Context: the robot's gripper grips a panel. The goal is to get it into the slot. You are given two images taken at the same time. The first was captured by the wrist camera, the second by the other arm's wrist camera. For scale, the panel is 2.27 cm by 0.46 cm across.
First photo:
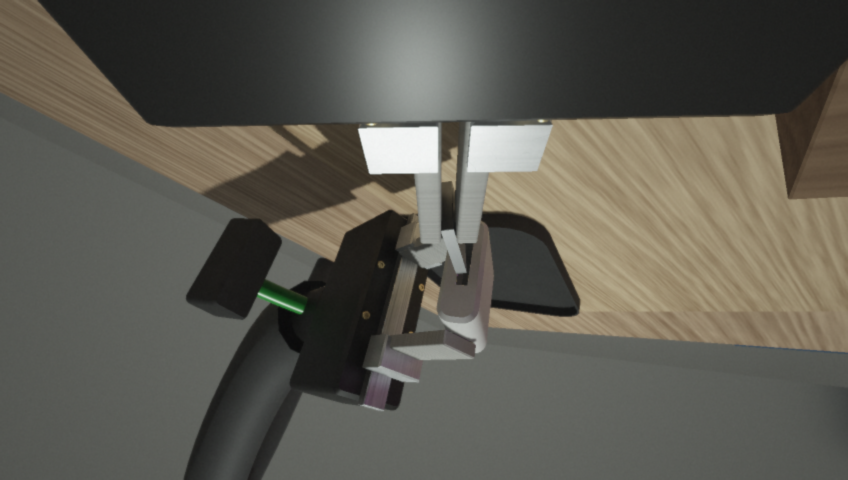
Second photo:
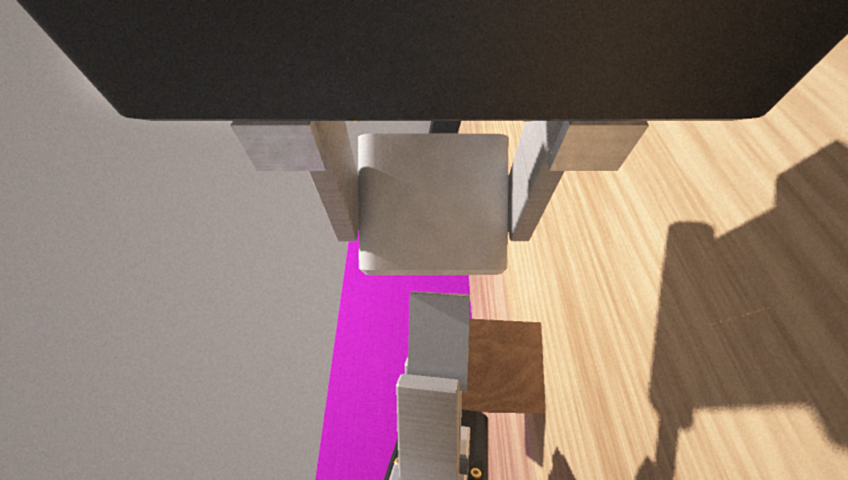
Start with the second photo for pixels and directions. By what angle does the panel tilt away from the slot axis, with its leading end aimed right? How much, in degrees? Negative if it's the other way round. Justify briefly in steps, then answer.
Leading end at (440, 293)
30 mm back along its center line: (437, 371)
If it were straight, that would be at (440, 371)
The difference has a component of 2.2 px left
At about 2.6 px/mm, that's 2.2 / 2.6 = 0.8 mm
Its rear end leans asin(0.8 / 30) = 2° that way, so its leading end points right
So: 2
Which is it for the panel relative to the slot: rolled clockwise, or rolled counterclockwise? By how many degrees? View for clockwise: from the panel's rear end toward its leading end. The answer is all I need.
Counterclockwise, 10°
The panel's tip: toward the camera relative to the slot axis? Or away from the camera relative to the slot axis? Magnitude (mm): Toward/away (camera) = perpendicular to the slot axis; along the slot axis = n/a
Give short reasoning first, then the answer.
The second photo: leading end at (440, 293), slot at (436, 272)
The first photo: leading end at (460, 251), slot at (464, 262)
Let g be the gap along the axis, d the offset away from the second photo's camera, and s the offset to the right in the second photo
s ≈ 1.4 mm
In the second photo it looks 8.2 mm out along the axis: 0.99 g - 0.13 d = 8.2
In the first photo it looks -0.7 mm across the axis (right is positive): 0.95 d + 0.31 s = -0.7
Solving: g = 8.1 mm, d = -1.2 mm
So: Toward, 1.2 mm
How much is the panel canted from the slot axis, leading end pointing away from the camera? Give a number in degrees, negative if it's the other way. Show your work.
Leading end at (440, 293)
30 mm back along its center line: (437, 371)
If it were straight, that would be at (440, 371)
The difference has a component of 0.4 px toward the camera
At about 1.1 px/mm, that's 0.4 / 1.1 = 0.4 mm
Its rear end leans asin(0.4 / 30) = 1° that way, so its leading end points away from the camera
So: 1
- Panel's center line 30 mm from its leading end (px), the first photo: (449, 213)
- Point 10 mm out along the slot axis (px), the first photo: (462, 251)
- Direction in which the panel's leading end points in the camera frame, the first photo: [0.23, 0.51, 0.83]
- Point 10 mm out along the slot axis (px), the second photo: (436, 297)
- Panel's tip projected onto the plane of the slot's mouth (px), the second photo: (440, 272)
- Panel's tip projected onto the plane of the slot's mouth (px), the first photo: (462, 259)
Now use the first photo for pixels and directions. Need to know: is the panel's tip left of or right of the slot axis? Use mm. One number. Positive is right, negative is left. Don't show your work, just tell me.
-0.7
